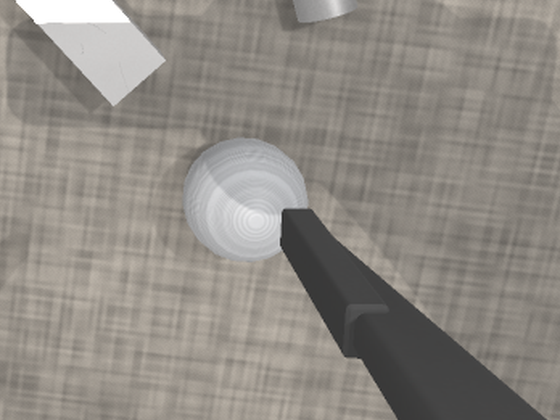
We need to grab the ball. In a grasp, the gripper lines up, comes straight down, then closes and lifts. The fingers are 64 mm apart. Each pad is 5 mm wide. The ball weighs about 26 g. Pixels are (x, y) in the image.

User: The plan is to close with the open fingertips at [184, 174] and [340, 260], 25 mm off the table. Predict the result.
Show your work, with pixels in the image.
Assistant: Way in: clear.
The fingers overlap it by 18 mm from their tips.
Width at the pads: 42 mm
Once gripped, the pads press on it about 10° from head-on.
Weight: about 26 g
Center of mass: [244, 199], 2 mm horizontally from the middle of where it's gripped
The pads can hold that.
Answer: It's held firmly, and lifts cleanly.
